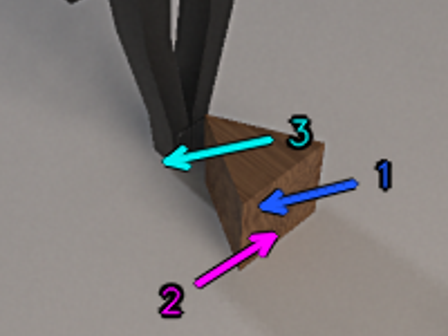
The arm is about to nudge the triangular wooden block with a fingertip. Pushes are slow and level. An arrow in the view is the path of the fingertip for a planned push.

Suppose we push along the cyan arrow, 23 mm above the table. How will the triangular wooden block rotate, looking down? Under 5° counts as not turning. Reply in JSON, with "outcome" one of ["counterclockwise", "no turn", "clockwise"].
{"outcome": "counterclockwise"}
